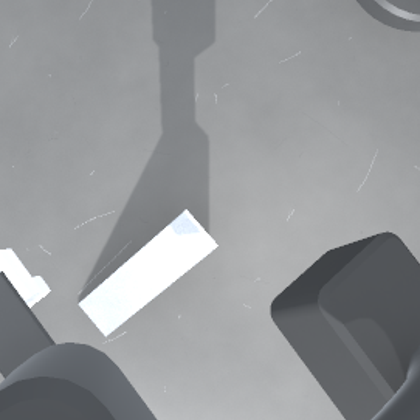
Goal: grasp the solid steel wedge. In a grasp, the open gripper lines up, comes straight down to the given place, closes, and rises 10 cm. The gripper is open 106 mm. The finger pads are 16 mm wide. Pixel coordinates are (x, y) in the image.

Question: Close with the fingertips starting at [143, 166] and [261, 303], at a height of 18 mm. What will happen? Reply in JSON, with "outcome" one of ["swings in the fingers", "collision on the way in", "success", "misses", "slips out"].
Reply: {"outcome": "success"}
